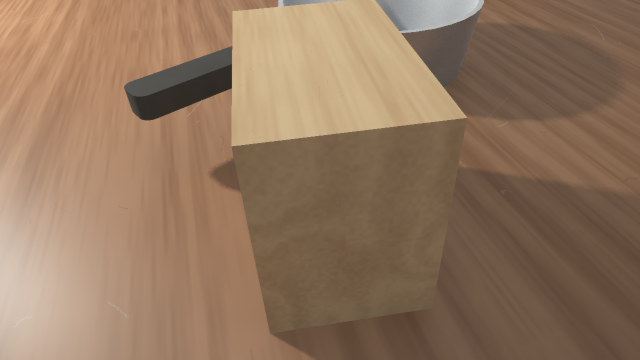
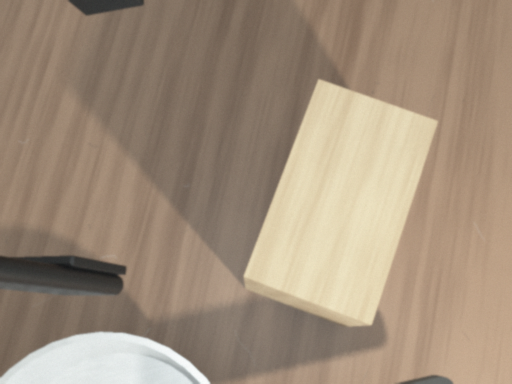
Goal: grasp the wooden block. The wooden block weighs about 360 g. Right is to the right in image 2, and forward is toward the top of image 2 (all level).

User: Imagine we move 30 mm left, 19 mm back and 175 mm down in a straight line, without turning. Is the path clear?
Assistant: Yes.
